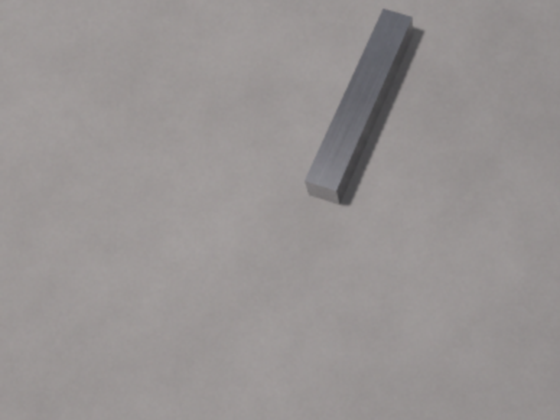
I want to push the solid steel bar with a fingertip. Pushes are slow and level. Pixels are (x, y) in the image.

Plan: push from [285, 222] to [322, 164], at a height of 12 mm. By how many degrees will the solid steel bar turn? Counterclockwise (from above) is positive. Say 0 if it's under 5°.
0
